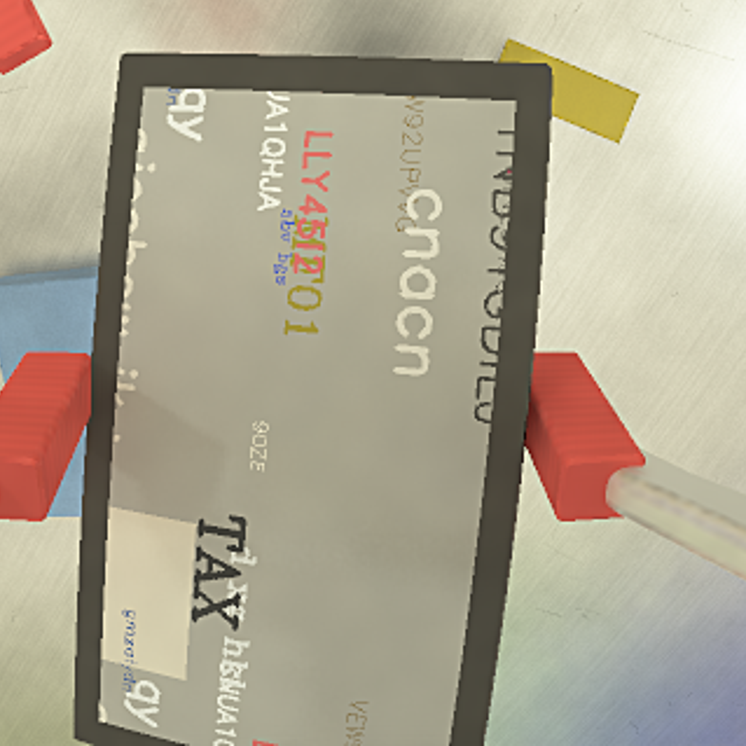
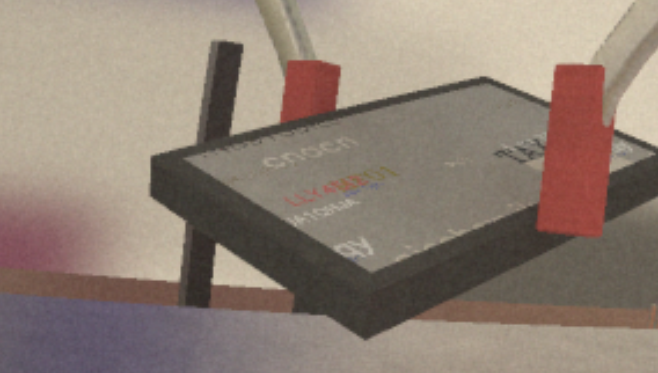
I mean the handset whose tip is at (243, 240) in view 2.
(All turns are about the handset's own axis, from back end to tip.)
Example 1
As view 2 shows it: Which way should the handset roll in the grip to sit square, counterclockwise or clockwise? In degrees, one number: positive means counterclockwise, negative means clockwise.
+16
